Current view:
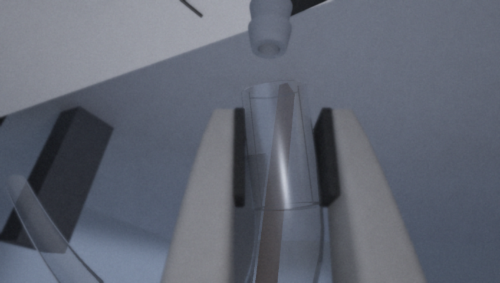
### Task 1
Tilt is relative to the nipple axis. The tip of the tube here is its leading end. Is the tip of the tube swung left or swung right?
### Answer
It's swung left.

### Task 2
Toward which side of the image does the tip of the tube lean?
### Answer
Left

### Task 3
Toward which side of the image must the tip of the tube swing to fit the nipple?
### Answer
Right

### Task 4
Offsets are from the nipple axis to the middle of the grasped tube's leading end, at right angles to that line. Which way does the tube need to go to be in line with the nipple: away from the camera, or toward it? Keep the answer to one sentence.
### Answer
It needs to go away from the camera.

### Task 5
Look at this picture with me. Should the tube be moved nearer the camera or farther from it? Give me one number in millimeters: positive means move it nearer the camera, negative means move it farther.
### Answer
-2 mm

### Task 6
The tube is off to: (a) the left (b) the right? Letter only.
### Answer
b

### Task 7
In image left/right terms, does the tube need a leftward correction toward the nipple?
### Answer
Yes

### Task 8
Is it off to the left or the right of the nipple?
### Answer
right

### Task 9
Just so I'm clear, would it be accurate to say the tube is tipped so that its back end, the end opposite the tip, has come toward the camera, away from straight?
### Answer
No

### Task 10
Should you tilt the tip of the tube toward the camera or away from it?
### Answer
away
